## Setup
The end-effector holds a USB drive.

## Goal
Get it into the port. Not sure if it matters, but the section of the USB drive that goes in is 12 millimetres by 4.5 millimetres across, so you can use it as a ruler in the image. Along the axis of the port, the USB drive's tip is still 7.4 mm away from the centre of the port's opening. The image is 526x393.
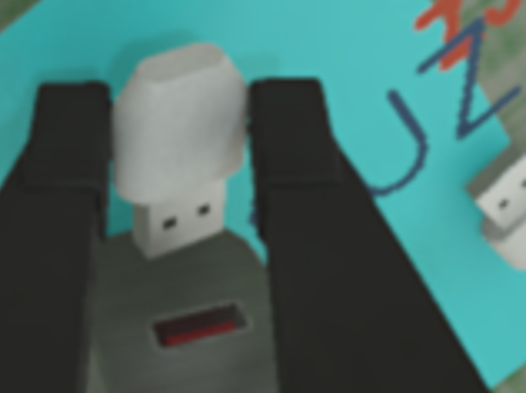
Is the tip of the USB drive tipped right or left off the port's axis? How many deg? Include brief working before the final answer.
Tip at (178, 235)
30 mm back along its center line: (181, 63)
If it were straight, that would be at (175, 53)
The difference has a component of 5.4 px right
At about 8.1 px/mm, that's 5.4 / 8.1 = 0.7 mm
Its back end leans asin(0.7 / 30) = 1° that way, so its tip points left
Final answer: 1 deg left
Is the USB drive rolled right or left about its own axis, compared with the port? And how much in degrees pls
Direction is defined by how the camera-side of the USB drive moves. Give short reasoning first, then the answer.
Across its tip, its midline runs from (140, 250) to (215, 221)
Matched to the port, that would run from (137, 245) to (218, 226)
So it's rolled about 11° right
Final answer: 11 deg right
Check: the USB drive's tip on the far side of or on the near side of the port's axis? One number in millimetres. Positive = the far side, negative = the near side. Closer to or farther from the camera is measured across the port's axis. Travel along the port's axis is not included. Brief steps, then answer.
Tip at (178, 235), port at (199, 325)
Gap along the axis ≈ 7.4 mm
Pushed straight in, it lands at (178, 274)
Its miss has a component of 51.4 px to the far side
Scale that way ≈ 4.96 px/mm
Offset = 51.4 / 4.96 = 10.4 mm
Final answer: 10.4
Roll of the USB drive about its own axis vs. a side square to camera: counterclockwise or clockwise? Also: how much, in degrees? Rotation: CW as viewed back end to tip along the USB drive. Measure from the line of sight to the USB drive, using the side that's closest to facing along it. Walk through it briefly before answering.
Across its tip, its midline runs from (140, 250) to (215, 221)
Square to the camera, that would run from (135, 234) to (221, 236)
So it's rolled about 30° counterclockwise
Final answer: 30 deg counterclockwise
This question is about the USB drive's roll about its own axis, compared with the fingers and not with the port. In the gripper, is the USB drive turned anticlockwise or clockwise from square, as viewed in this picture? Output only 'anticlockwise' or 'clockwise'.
anticlockwise
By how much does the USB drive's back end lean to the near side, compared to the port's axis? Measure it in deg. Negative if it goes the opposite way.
4
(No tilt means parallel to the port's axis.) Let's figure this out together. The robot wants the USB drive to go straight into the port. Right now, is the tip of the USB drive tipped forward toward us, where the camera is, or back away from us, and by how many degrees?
Back away from us, 4 degrees.
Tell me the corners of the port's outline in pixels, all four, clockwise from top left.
(149, 323), (235, 302), (249, 326), (160, 349)
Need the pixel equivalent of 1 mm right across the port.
7.3
